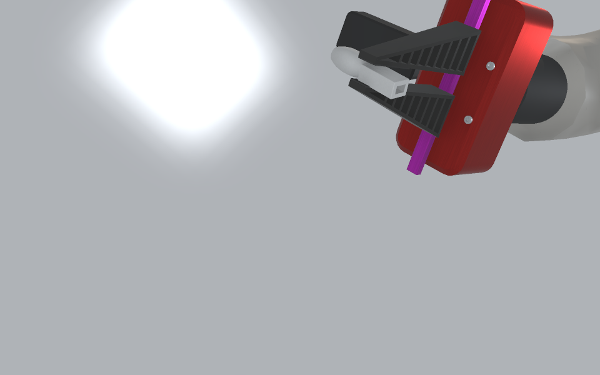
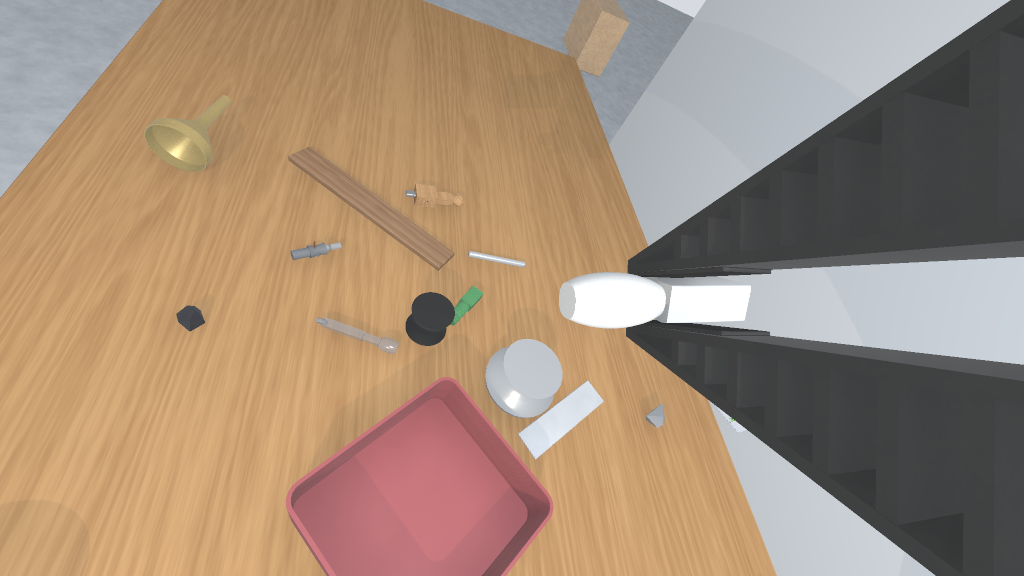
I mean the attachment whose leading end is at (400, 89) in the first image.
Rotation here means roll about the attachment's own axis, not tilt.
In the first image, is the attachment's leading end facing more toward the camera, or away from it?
toward

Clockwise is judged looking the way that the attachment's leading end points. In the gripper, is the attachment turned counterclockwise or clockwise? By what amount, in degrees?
clockwise, 13.6 degrees

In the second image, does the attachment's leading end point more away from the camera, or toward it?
away
